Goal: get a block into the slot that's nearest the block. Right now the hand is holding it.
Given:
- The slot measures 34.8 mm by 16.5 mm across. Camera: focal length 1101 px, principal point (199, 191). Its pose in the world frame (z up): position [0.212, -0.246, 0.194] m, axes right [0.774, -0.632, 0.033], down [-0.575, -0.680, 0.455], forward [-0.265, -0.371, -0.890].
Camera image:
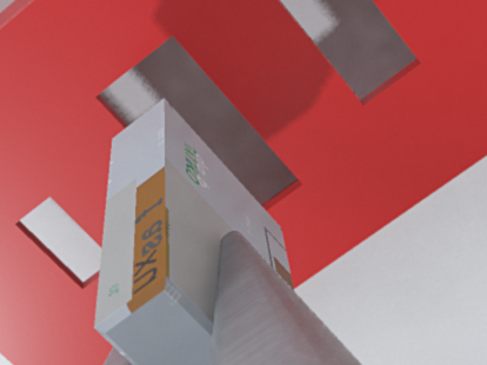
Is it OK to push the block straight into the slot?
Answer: Yes. It's lined up and straight, so push it straight in.
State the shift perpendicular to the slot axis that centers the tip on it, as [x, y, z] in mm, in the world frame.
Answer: [0.5, -0.9, 0.0]
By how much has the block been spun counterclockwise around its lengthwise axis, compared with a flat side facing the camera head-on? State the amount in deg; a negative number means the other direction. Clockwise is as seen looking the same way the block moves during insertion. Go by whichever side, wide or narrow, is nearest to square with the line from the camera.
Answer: 36
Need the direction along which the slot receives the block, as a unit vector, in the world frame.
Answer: [0.00, 0.00, -1.00]
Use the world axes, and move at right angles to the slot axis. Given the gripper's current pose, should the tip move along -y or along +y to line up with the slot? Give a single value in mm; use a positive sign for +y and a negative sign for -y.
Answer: -1
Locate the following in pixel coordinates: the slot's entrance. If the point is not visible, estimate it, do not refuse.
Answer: (201, 141)
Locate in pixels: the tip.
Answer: (198, 181)
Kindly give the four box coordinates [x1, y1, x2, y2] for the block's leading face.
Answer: [120, 103, 273, 254]
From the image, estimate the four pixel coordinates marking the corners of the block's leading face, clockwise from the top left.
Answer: (120, 137), (163, 103), (273, 224), (231, 254)
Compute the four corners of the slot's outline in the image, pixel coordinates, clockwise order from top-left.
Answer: (95, 97), (172, 35), (302, 184), (227, 238)
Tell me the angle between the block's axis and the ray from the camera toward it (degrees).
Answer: 26°
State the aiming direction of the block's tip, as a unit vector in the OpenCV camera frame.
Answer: [-0.03, -0.44, 0.89]
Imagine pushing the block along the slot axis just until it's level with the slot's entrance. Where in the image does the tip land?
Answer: (195, 139)
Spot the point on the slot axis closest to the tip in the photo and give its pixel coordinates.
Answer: (204, 183)
